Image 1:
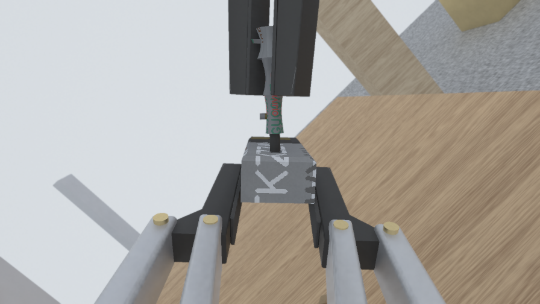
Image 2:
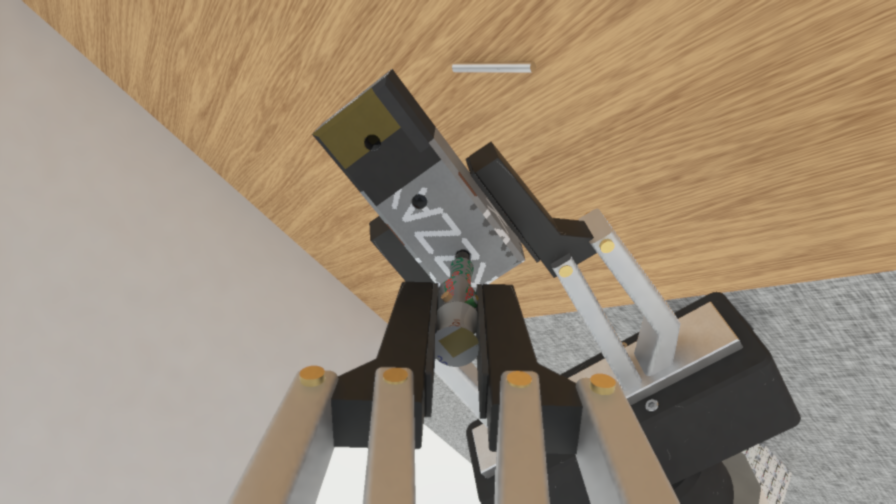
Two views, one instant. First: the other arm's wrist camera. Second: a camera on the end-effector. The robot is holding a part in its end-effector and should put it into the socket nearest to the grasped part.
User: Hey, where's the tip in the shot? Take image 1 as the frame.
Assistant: x=275, y=151
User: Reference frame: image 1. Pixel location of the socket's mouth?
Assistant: x=275, y=151
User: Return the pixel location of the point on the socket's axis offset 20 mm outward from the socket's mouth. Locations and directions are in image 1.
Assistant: x=277, y=97
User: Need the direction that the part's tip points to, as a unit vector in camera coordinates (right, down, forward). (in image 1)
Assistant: [0.03, 0.99, 0.16]
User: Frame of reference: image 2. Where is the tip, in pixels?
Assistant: x=462, y=257
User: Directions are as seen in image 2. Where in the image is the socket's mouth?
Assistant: x=462, y=256
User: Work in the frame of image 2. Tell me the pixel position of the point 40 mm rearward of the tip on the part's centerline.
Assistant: x=455, y=337
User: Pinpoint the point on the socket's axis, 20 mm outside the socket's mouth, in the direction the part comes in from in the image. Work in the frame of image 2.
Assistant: x=463, y=289
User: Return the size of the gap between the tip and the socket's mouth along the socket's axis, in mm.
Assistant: 0.3 mm
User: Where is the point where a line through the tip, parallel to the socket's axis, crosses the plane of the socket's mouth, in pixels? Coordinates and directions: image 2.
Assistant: x=462, y=257
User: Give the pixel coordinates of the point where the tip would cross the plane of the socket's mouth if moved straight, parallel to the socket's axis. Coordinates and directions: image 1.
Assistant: x=275, y=151
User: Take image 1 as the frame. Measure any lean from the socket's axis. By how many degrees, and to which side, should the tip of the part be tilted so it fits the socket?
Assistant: 3.4° to the left
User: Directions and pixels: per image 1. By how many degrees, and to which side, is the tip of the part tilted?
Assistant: 3.4° to the right
